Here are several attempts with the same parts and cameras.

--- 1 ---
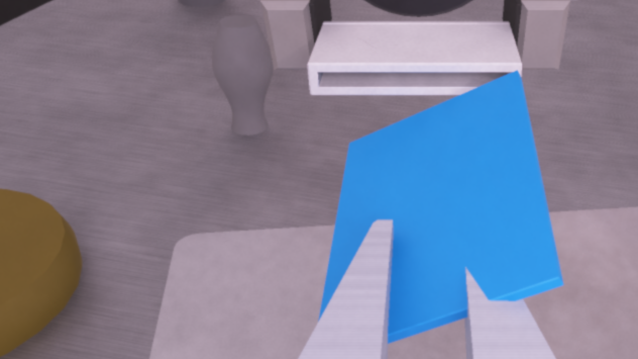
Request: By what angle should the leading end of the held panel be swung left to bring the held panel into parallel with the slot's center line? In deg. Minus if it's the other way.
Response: 0
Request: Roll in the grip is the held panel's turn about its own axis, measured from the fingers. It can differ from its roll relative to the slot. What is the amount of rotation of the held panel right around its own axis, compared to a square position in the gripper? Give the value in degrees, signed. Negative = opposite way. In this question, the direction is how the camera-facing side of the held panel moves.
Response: -27
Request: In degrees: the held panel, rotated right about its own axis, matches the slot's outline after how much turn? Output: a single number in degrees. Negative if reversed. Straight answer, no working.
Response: 27
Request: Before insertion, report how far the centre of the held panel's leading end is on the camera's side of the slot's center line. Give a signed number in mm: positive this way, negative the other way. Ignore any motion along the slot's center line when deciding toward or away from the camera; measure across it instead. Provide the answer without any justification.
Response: -5.8
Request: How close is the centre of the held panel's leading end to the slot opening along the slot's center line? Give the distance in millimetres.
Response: 4.4 mm

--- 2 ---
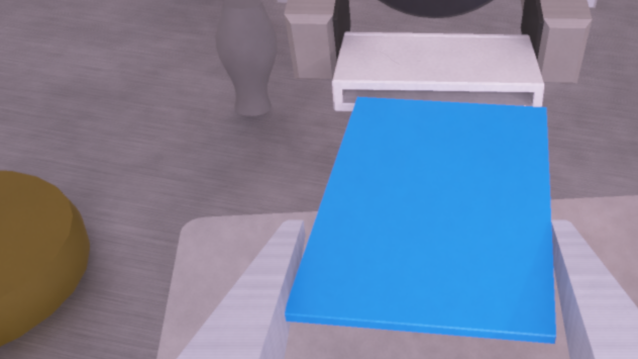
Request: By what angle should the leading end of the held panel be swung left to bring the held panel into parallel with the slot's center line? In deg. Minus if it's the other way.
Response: 6
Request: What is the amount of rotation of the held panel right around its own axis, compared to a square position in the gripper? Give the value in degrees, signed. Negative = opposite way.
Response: 0
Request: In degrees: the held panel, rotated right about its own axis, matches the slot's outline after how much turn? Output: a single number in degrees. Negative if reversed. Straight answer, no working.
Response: 1
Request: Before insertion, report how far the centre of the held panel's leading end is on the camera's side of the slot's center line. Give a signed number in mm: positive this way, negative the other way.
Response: 0.3
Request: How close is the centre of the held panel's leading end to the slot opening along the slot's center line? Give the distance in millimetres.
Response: 4.4 mm

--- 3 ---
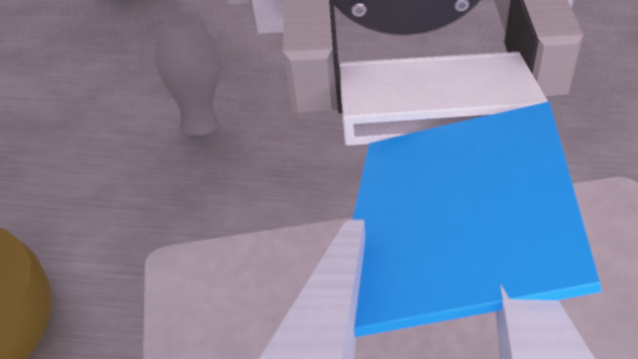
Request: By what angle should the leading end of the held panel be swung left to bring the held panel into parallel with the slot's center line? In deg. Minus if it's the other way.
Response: 8
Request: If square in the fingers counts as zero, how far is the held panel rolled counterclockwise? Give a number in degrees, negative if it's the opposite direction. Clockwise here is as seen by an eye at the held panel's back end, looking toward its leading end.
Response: 15
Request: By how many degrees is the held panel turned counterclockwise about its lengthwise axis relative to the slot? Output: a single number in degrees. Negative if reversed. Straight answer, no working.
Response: 15
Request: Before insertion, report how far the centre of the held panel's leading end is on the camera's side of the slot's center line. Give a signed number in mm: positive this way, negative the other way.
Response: 0.8
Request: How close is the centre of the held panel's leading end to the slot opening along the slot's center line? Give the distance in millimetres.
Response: 3.4 mm

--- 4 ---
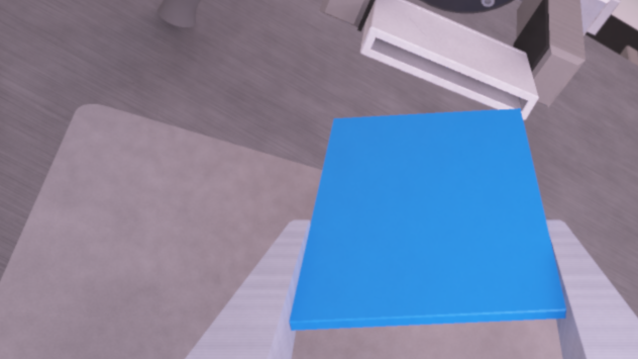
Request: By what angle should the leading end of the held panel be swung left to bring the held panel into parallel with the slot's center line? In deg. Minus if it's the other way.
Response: 0
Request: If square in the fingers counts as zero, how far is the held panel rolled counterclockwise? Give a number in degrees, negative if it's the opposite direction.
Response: 4
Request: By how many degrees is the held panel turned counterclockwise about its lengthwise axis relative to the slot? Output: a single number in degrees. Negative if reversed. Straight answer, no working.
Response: 28
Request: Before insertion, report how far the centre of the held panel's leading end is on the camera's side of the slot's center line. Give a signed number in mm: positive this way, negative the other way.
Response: 3.1
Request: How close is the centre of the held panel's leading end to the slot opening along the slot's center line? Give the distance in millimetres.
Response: 27.4 mm
